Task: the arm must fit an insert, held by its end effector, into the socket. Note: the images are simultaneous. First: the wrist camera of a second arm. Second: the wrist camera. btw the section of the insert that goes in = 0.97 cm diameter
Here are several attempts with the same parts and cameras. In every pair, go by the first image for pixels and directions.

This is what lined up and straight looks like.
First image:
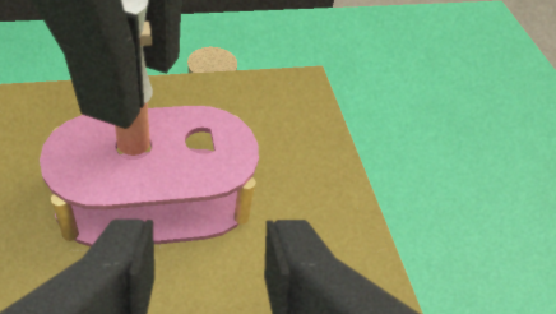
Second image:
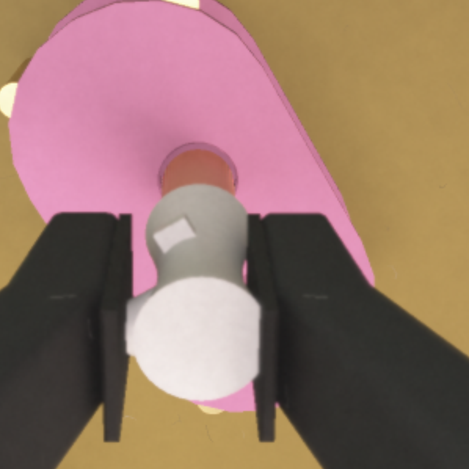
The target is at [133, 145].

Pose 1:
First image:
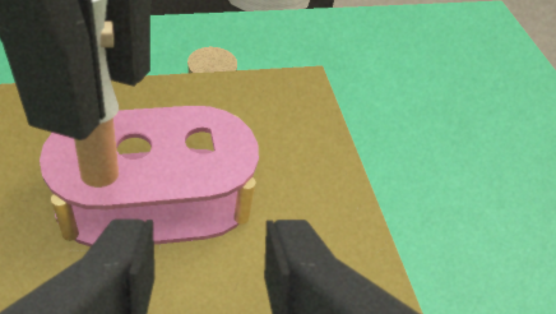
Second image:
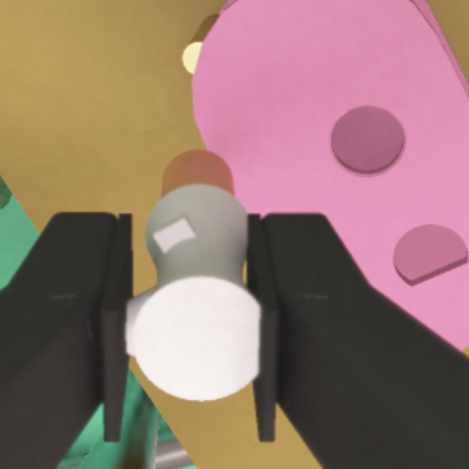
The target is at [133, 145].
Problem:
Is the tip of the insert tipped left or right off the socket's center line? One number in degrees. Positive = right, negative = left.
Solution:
-1
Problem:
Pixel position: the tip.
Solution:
[99, 175]
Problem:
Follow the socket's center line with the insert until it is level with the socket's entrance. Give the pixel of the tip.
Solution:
[105, 204]

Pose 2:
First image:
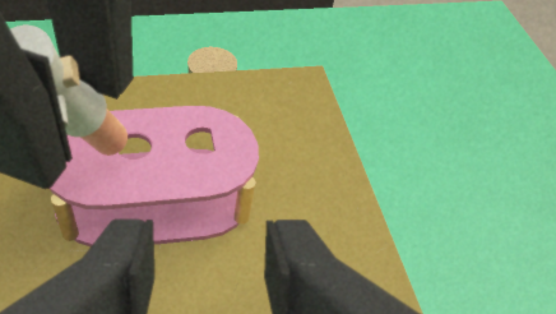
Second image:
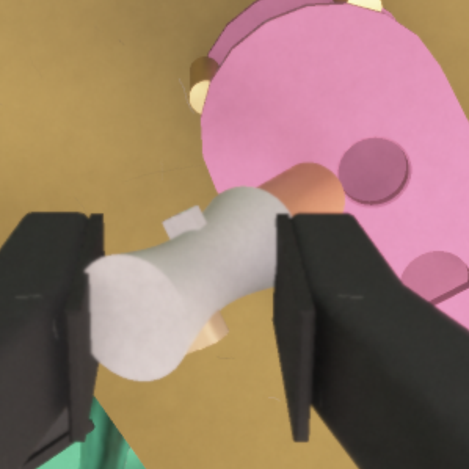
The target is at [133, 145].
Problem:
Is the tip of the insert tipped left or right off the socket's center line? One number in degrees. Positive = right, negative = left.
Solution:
17
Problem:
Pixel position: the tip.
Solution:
[110, 138]
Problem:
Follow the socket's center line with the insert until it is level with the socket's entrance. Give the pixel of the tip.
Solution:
[115, 169]
